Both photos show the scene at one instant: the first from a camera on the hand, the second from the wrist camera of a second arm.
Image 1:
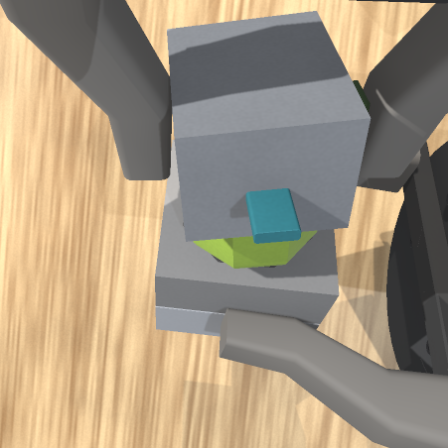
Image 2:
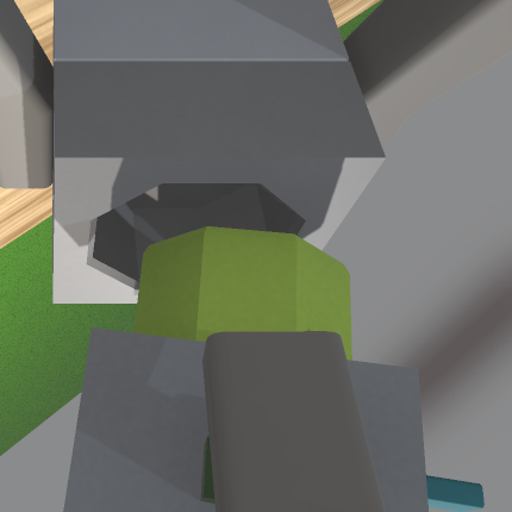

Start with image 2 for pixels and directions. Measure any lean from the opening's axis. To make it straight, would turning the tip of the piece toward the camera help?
No
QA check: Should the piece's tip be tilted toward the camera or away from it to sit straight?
The tip should be tilted 4° away from the camera.
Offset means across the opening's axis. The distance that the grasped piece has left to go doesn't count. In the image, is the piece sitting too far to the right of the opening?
Yes
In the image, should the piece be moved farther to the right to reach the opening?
No
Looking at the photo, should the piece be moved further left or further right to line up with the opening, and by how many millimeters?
Further left, 6.5 mm
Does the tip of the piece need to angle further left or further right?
Further left
